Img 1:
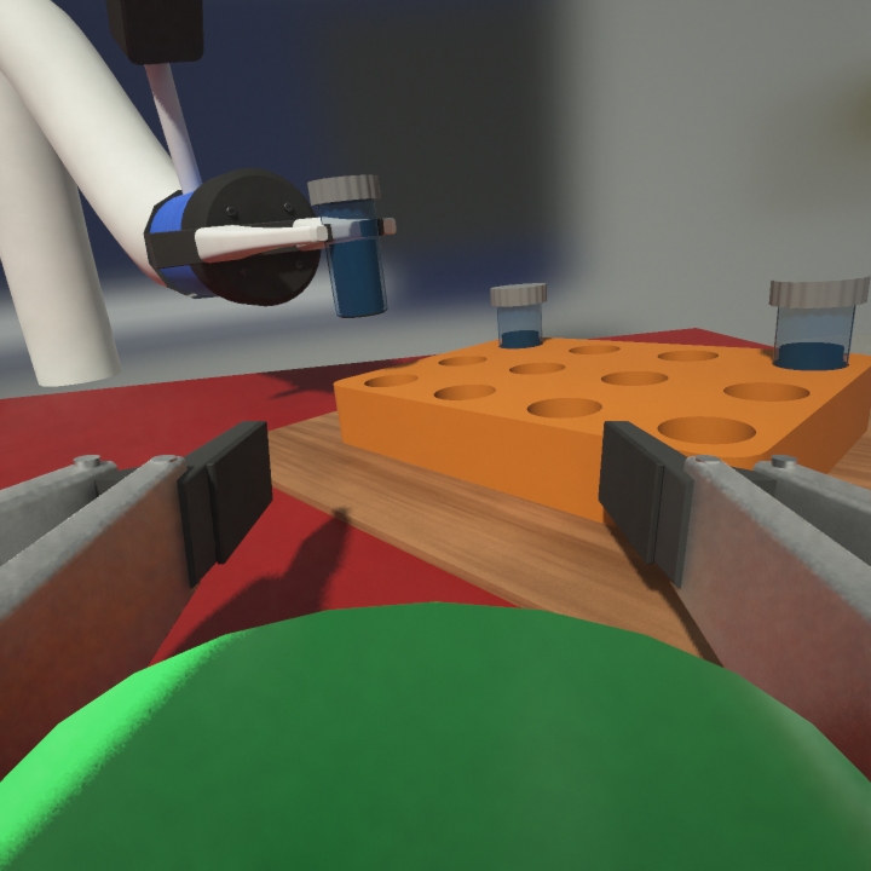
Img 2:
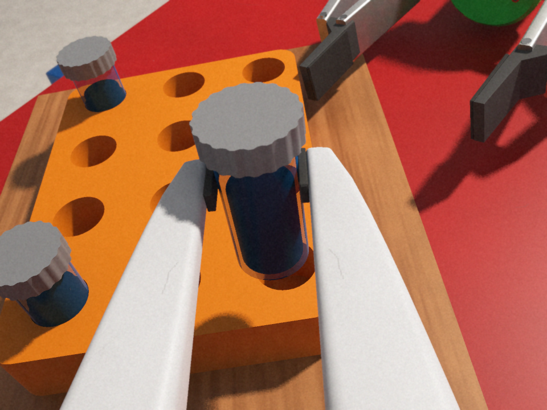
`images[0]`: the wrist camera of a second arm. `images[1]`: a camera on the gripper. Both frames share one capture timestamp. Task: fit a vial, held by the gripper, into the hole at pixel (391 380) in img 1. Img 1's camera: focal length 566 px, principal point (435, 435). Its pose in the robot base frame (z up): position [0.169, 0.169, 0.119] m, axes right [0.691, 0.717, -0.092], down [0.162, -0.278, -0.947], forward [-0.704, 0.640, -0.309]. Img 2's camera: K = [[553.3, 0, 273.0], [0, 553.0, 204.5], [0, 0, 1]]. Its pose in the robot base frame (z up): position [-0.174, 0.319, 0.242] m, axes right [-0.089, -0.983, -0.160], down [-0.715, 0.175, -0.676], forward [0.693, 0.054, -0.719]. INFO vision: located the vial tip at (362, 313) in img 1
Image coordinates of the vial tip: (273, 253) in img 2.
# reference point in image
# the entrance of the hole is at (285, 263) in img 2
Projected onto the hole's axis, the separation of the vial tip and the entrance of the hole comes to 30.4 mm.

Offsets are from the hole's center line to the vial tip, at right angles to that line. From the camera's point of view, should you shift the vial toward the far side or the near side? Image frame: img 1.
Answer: The near side

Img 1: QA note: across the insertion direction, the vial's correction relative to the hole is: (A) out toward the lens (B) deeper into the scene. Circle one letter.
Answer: A

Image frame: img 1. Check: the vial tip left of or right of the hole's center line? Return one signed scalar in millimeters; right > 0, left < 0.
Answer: -10

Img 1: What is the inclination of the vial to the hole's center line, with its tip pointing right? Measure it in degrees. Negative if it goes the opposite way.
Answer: 1

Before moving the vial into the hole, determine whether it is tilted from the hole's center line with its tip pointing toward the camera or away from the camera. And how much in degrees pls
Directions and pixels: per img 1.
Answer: away, 3°

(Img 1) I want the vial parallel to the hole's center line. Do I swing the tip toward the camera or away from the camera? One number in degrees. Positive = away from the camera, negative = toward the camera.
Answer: -3

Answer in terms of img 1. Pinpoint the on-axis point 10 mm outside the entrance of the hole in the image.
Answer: (388, 359)

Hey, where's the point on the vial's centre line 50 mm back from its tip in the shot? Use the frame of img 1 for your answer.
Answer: (346, 200)

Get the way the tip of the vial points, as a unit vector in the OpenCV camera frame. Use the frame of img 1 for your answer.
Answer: [0.10, 0.93, 0.35]

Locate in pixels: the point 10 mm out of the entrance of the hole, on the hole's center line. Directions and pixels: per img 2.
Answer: (281, 248)

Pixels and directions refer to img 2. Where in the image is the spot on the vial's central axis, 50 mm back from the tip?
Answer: (251, 138)

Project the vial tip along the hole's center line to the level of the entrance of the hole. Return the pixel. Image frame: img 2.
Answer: (285, 301)

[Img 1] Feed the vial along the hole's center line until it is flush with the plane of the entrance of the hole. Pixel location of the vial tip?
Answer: (370, 376)
